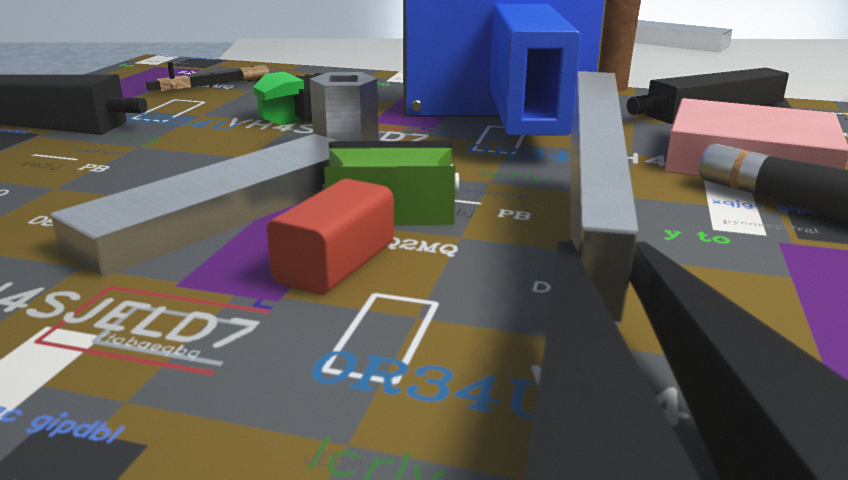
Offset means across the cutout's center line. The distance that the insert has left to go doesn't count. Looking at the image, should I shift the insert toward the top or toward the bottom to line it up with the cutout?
Shift it toward the top of the image.
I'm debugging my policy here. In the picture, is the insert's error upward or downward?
Downward
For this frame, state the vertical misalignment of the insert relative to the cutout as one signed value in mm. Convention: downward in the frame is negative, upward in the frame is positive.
-3.4 mm
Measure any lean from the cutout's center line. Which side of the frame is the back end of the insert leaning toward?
Left
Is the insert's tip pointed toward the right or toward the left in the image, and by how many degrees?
Toward the right, 9.7°
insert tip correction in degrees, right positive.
-9.7
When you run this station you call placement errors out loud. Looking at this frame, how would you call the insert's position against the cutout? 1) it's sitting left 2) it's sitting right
2
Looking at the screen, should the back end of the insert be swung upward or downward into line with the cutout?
upward
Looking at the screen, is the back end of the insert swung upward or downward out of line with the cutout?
downward
